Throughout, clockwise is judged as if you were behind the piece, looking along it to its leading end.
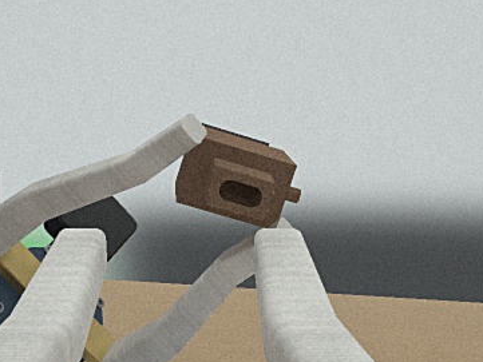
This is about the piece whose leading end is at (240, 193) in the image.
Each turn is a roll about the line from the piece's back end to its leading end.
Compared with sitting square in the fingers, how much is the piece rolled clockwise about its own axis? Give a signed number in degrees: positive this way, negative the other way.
31
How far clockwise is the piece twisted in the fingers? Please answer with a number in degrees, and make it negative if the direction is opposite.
31
